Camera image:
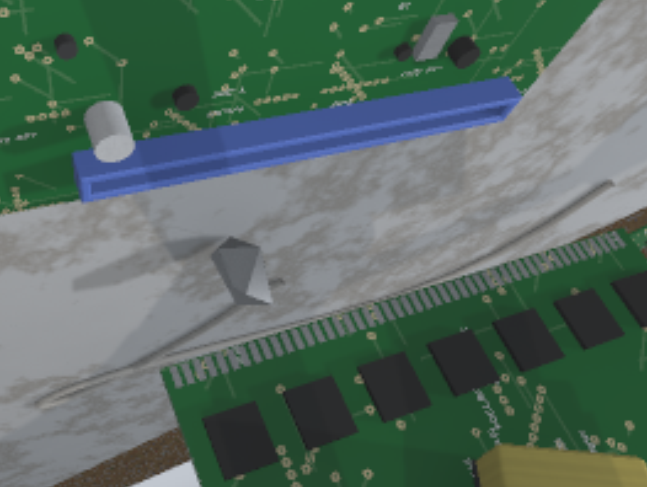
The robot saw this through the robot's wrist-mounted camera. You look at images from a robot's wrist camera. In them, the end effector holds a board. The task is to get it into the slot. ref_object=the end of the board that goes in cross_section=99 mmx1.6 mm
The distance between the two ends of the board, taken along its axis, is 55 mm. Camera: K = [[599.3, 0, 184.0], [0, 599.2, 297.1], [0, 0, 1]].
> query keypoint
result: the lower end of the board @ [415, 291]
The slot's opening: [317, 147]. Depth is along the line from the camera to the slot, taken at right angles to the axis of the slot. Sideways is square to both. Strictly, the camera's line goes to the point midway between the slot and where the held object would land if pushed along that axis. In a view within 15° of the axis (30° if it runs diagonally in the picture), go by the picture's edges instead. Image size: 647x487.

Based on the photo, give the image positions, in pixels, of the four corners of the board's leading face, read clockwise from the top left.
[175, 363], [613, 229], [607, 234], [174, 366]
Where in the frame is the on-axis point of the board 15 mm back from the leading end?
[456, 365]
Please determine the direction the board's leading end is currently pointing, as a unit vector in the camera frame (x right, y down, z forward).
[-0.34, -0.86, 0.37]
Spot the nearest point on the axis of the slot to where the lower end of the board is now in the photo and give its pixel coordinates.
[398, 308]
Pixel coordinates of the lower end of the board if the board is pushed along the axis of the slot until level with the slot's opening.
[327, 124]
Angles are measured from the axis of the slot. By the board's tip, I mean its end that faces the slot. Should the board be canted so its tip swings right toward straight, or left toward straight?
Right
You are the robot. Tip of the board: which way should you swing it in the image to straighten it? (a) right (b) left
a
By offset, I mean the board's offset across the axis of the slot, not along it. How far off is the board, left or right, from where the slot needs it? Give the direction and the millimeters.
4.1 mm right
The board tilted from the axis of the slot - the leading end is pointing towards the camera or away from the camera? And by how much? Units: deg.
1.3° towards
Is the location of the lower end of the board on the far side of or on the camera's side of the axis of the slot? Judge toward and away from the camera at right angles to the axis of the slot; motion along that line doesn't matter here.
camera's side
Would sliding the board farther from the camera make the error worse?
No
